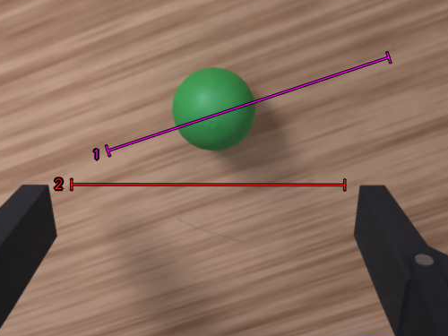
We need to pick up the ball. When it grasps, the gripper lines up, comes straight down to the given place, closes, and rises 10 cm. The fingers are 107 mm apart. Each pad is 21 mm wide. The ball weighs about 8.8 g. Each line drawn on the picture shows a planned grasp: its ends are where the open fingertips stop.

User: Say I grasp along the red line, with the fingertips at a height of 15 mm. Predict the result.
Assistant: The fingers miss it, and close on air.
